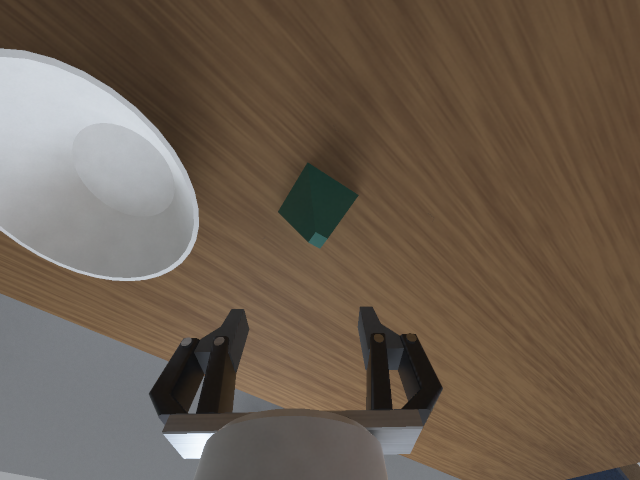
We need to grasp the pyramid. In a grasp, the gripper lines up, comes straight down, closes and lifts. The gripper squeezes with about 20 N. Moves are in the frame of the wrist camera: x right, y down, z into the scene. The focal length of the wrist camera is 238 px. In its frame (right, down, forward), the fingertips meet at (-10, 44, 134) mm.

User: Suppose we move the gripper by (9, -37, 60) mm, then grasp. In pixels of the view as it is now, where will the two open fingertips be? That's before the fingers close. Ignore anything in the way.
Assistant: (281, 249) and (358, 248)

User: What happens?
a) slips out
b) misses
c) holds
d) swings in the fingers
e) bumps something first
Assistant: a
